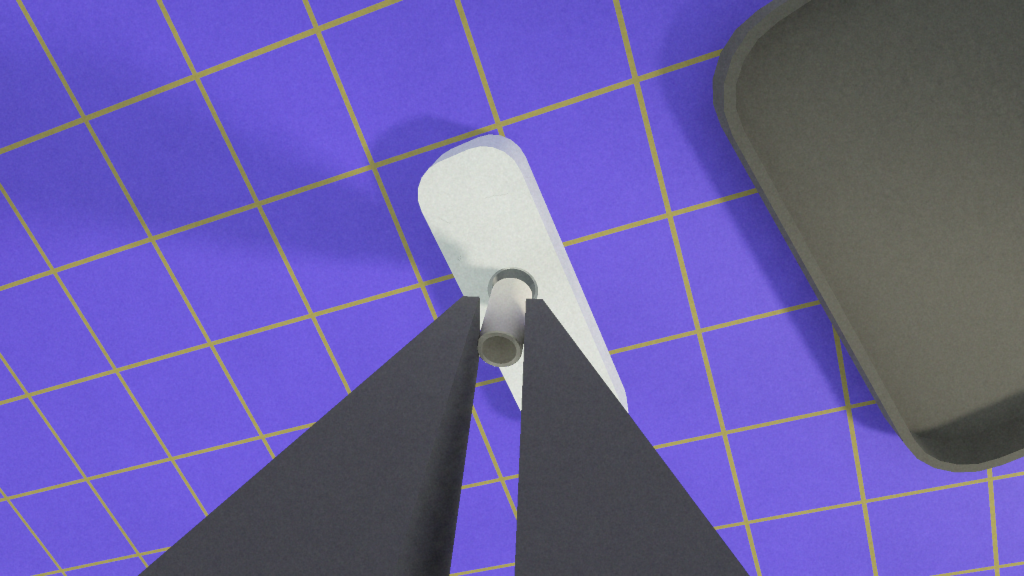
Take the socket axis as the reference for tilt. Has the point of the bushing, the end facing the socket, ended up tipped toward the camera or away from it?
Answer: Toward the camera

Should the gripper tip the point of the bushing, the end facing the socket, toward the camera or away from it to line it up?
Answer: Away from it
